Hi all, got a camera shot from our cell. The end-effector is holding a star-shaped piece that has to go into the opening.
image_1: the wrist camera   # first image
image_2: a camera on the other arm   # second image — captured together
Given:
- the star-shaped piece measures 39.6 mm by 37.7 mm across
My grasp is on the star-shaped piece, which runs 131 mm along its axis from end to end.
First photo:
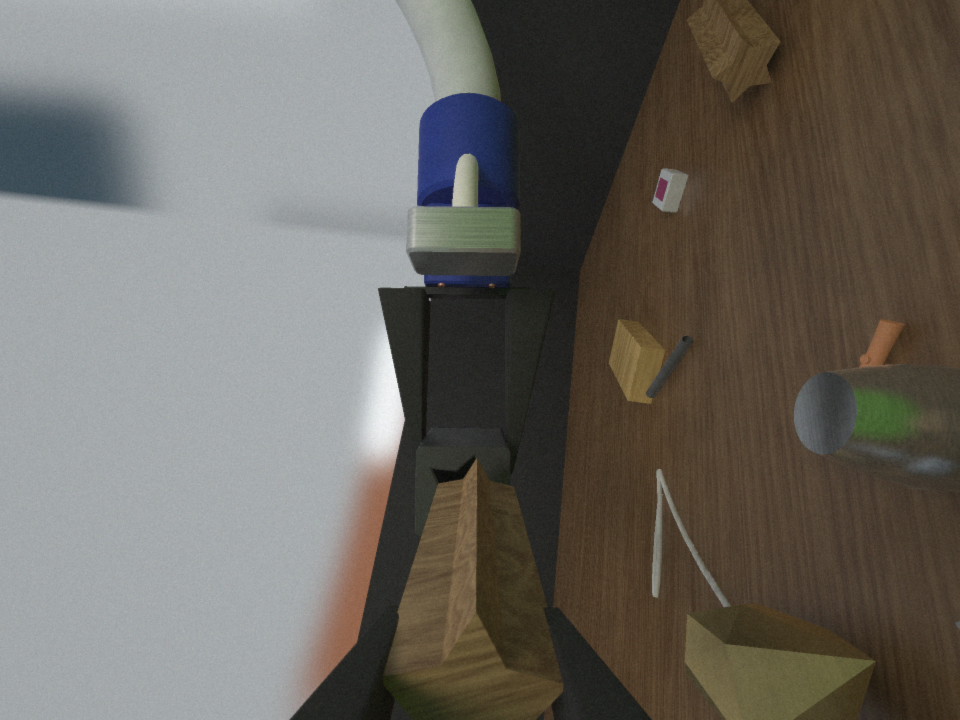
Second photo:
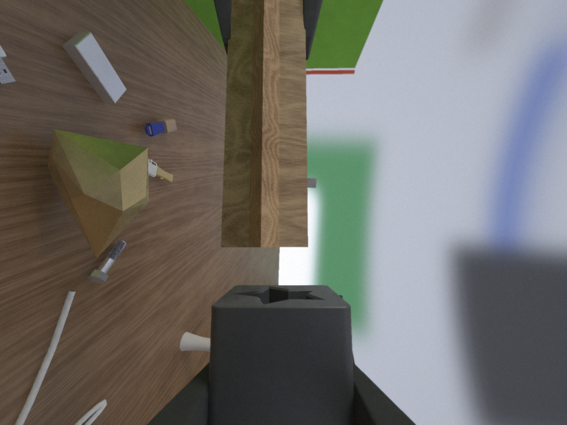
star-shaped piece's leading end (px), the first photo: [475, 497]
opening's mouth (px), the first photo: [462, 492]
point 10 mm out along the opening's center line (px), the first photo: [462, 497]
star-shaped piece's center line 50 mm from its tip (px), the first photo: [474, 539]
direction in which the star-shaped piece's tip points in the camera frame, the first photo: [0.00, -0.01, 1.00]
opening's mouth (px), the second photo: [281, 293]
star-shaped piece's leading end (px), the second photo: [265, 247]
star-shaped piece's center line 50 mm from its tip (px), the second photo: [266, 147]
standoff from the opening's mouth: 22.2 mm
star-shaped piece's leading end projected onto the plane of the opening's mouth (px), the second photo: [265, 295]
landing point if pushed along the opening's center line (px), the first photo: [475, 484]
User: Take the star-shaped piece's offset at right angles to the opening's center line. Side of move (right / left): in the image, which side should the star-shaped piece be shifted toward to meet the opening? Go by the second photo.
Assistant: Right
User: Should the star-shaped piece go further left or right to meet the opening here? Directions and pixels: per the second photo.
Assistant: right
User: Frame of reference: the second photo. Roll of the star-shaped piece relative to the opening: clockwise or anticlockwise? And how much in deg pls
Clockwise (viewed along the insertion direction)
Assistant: anticlockwise, 16 degrees
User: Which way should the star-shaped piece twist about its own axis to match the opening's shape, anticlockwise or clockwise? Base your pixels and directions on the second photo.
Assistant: clockwise
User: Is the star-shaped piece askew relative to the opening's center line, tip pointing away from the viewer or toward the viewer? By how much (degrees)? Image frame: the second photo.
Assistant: 0 degrees
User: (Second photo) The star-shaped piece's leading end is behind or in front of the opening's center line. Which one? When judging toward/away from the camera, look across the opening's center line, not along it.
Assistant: in front
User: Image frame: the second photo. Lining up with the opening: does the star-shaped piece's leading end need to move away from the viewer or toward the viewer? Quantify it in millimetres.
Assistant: away, 4.2 mm
